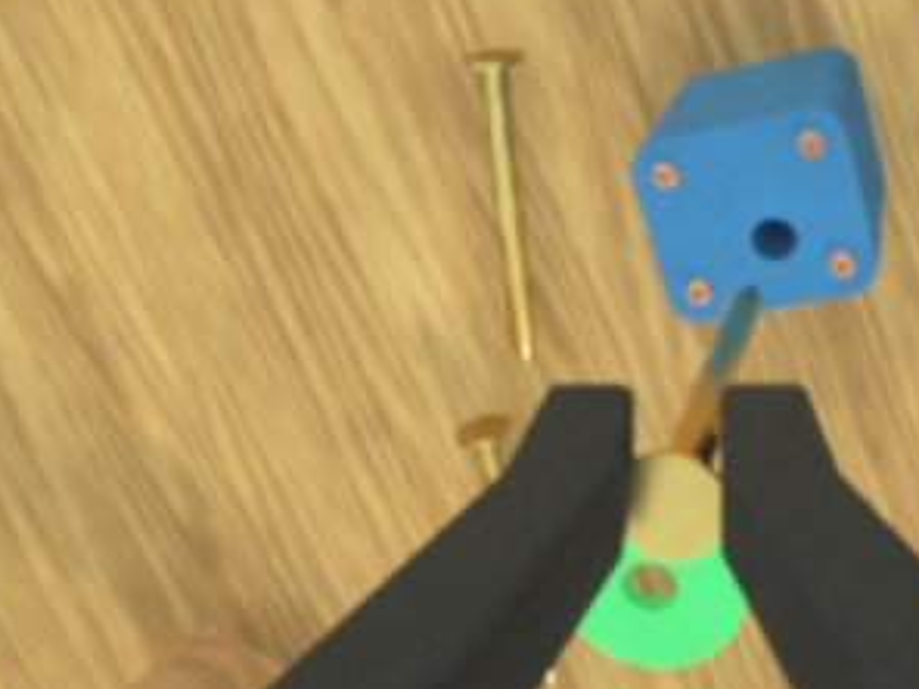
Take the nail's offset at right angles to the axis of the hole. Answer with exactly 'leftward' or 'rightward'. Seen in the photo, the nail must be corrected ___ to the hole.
rightward
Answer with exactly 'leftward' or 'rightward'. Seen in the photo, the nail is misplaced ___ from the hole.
leftward
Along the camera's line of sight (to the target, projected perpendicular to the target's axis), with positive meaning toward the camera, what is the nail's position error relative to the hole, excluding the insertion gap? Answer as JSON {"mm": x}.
{"mm": -1.4}
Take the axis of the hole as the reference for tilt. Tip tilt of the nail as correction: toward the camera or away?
As correction, the tip should be tilted 3° toward the camera.
